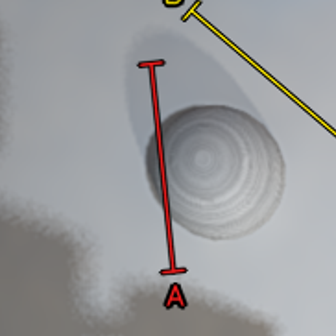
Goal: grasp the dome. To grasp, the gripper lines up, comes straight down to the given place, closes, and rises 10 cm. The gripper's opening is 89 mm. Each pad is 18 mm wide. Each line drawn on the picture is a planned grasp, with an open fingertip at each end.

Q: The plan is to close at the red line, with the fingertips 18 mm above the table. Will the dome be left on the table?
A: Yes
